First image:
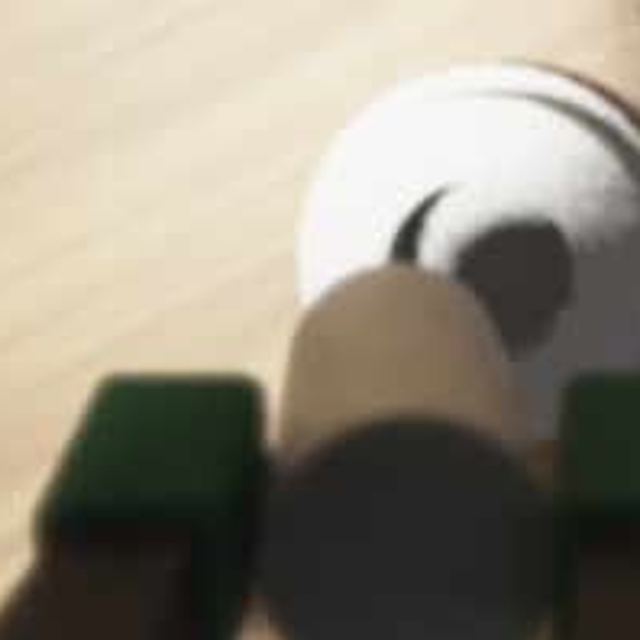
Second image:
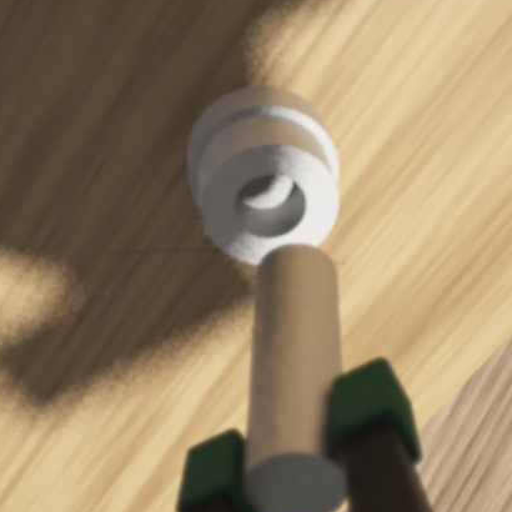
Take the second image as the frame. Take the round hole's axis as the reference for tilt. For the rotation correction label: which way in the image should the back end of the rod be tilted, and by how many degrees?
Right, 7°

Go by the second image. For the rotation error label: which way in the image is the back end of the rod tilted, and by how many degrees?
Left, 7°

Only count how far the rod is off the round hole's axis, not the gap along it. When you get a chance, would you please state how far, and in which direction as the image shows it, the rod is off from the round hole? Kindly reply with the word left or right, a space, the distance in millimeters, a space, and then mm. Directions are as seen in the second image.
right 2.2 mm

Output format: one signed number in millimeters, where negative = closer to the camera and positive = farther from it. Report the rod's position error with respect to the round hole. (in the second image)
-3.8

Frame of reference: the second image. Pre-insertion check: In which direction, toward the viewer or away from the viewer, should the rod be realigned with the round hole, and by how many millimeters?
Away from the viewer, 3.8 mm
